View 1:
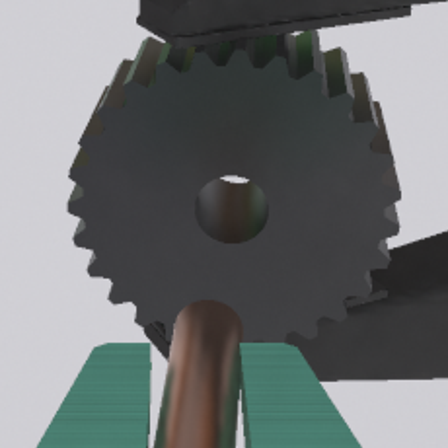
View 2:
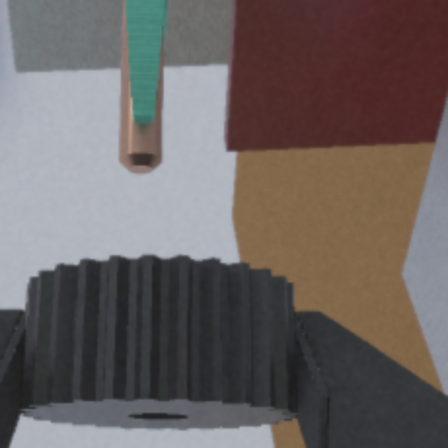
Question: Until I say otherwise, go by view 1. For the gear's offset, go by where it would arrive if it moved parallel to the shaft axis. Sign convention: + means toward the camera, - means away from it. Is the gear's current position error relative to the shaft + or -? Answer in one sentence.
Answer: The error is +.
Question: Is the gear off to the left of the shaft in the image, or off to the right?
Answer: It's off to the right.
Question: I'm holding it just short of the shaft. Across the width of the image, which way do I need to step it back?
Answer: To the left.
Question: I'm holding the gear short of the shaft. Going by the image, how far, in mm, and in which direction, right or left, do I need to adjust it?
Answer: 1 mm, left
